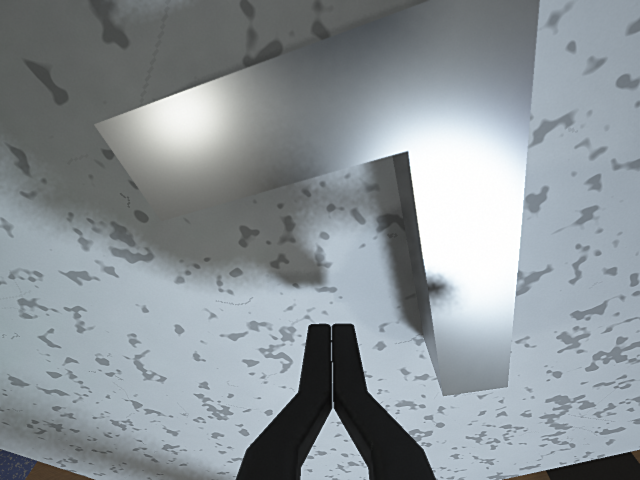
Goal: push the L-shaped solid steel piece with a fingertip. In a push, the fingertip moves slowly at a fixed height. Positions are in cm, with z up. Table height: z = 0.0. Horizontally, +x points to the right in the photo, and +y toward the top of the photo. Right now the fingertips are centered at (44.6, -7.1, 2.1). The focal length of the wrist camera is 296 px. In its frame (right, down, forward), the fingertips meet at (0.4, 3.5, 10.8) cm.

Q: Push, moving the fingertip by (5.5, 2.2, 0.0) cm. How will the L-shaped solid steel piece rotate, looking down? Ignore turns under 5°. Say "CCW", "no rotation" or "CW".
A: CCW

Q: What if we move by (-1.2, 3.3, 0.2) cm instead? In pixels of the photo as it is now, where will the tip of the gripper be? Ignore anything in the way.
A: (292, 269)

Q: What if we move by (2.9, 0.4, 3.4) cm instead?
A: (443, 433)

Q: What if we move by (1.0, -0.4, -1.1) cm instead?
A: (355, 319)
